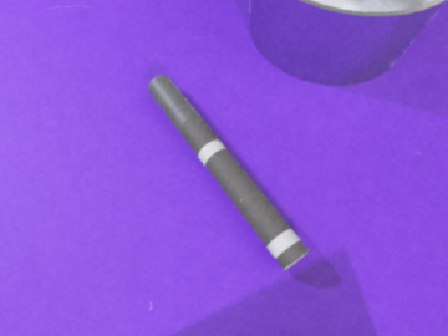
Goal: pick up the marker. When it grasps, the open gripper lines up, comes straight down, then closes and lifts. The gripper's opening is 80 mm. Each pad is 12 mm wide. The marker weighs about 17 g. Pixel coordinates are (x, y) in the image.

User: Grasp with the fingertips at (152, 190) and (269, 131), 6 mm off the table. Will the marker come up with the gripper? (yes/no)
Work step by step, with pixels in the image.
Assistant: Way in: clear.
The fingers overlap it by 10 mm from their tips.
Width at the pads: 16 mm
Once gripped, the pads press on it head-on.
Weight: about 17 g
Center of mass: (217, 160), 3 mm horizontally from the middle of where it's gripped
The pads can hold that.
Answer: yes
